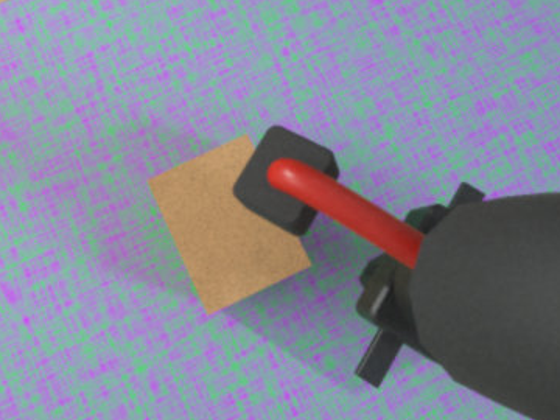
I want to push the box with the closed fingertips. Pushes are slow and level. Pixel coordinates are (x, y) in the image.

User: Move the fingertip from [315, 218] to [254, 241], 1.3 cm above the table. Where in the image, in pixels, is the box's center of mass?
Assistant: [227, 224]

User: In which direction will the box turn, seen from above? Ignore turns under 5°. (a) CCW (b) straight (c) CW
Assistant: c
